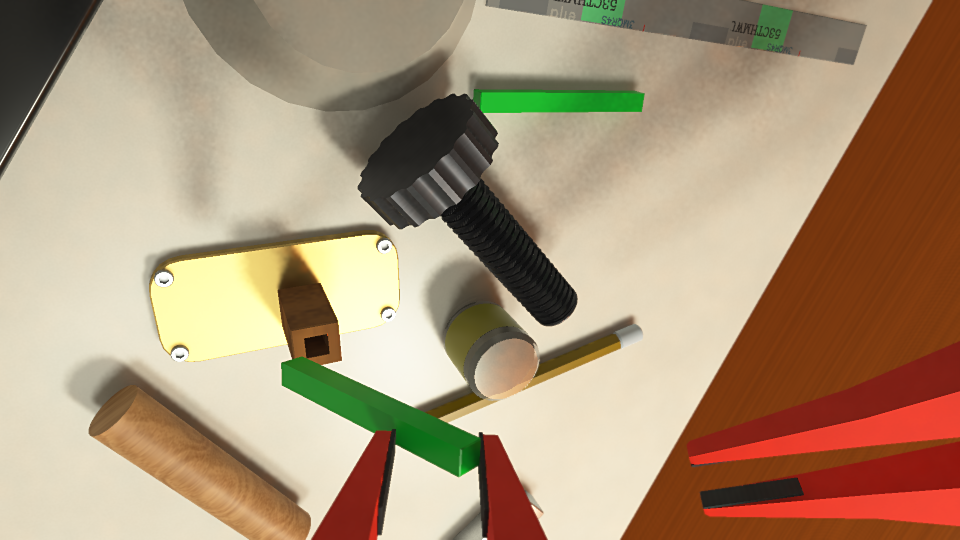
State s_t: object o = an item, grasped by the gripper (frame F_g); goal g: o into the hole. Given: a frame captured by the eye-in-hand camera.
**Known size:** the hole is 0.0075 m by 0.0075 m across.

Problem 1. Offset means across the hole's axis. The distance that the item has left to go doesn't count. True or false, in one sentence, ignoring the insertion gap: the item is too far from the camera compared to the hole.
False, it is not too far from the camera.
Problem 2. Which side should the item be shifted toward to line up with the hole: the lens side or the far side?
the far side
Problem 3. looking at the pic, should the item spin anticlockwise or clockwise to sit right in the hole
anticlockwise
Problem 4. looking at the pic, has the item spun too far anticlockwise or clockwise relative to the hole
clockwise
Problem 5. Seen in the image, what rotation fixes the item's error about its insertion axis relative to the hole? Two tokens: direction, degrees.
anticlockwise 9
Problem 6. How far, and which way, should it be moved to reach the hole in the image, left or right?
10 mm right
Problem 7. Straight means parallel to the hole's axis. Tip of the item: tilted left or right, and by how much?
Left by 27°
